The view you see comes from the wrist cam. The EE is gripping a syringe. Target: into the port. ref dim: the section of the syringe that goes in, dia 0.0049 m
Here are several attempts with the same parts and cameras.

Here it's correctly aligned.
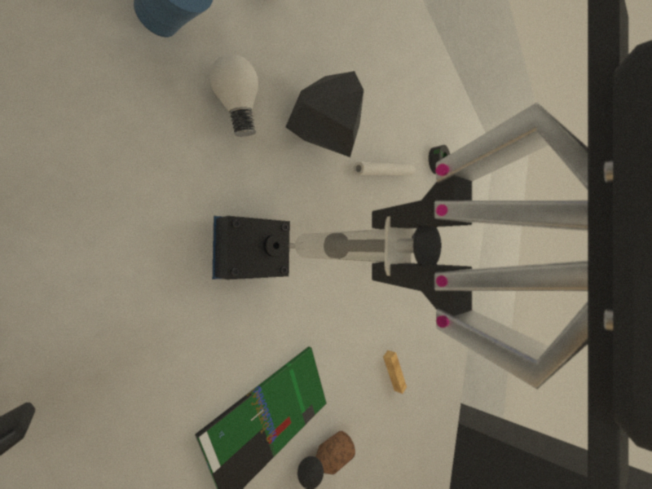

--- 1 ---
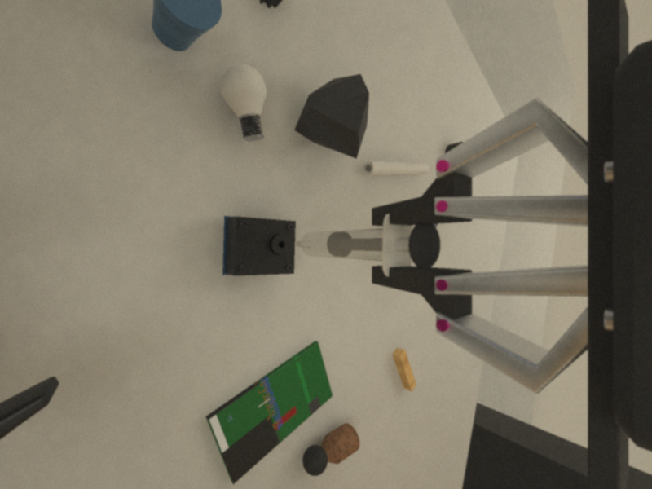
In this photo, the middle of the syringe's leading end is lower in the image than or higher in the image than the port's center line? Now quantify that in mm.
Higher, 0.9 mm
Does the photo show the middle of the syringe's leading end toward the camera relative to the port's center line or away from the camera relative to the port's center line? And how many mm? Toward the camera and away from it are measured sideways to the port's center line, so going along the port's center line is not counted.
Toward, 0.9 mm
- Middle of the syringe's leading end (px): [298, 243]

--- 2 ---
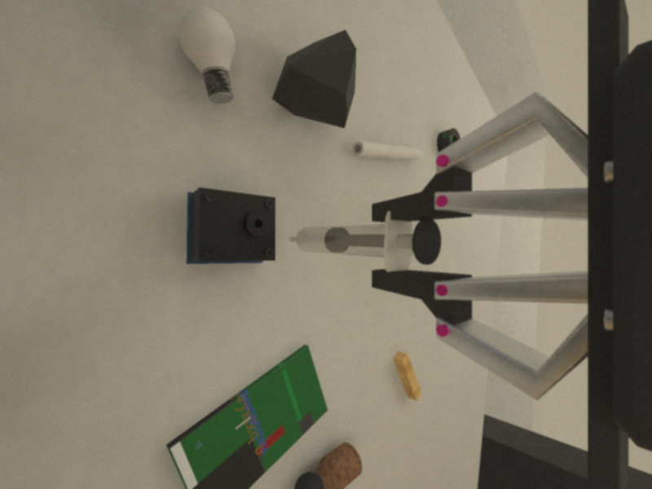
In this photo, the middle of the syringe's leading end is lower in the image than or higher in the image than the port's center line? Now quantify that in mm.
Lower, 14.5 mm
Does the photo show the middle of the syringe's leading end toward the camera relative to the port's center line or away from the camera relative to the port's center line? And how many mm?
Away, 22.9 mm
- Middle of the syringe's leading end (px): [292, 239]

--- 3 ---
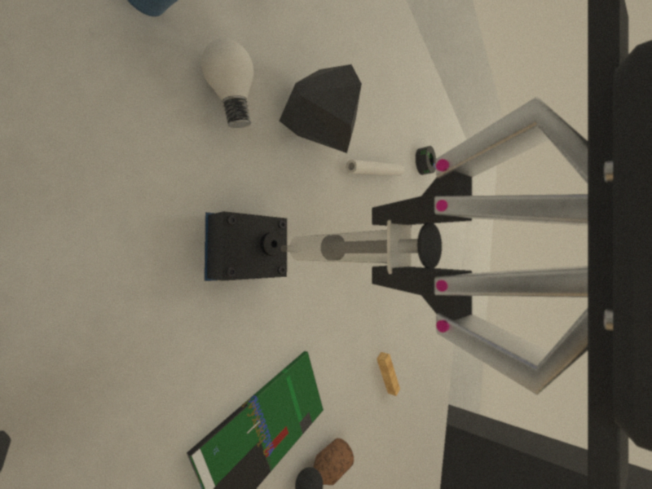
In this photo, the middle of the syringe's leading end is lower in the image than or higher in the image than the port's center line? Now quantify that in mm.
Lower, 3.6 mm
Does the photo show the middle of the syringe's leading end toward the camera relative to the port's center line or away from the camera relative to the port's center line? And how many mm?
Away, 0.9 mm
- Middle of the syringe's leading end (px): [283, 248]

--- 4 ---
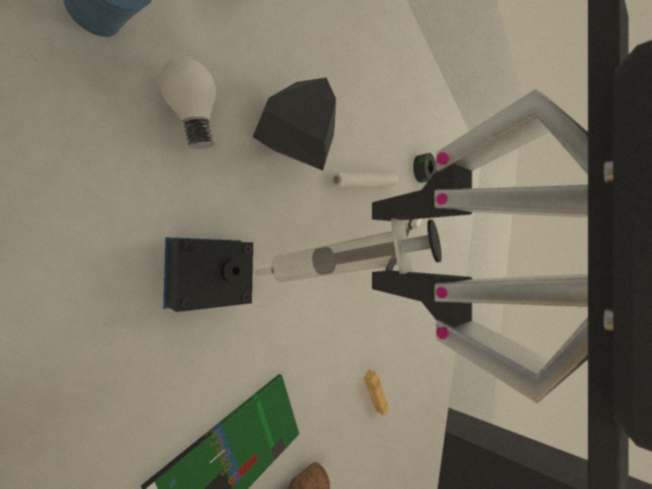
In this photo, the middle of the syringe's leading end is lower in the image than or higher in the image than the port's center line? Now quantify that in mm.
Higher, 0.8 mm
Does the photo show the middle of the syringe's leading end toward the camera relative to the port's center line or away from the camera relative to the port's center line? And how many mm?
Away, 3.4 mm
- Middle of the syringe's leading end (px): [257, 272]

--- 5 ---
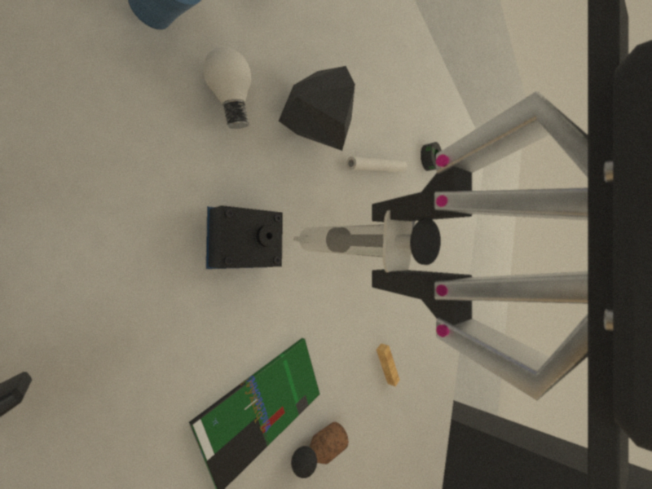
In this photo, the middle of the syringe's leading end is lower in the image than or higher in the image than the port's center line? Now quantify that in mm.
Lower, 3.2 mm
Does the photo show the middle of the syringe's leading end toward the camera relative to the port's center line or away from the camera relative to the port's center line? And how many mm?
Away, 6.1 mm
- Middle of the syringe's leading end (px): [295, 238]

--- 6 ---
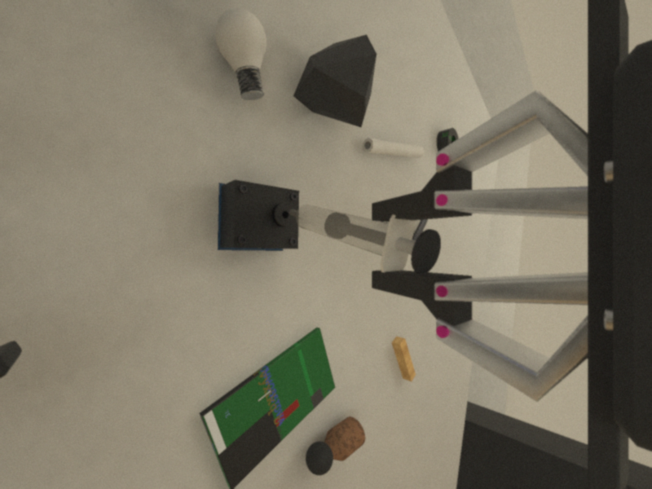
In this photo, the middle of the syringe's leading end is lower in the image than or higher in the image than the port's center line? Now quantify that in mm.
Higher, 1.0 mm
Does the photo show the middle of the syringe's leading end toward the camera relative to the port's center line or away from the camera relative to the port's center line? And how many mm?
Away, 0.7 mm
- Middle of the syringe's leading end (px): [291, 212]

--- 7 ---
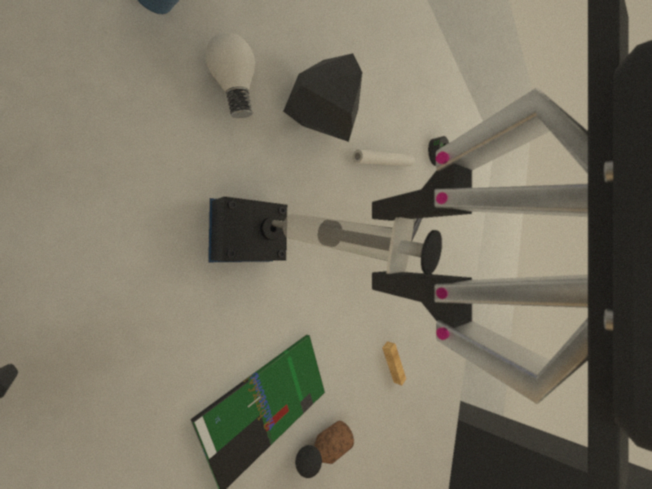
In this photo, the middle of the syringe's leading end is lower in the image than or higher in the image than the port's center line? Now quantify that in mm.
Higher, 3.8 mm
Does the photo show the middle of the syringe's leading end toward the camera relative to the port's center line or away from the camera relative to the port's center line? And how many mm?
Toward, 10.3 mm
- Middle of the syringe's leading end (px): [274, 223]
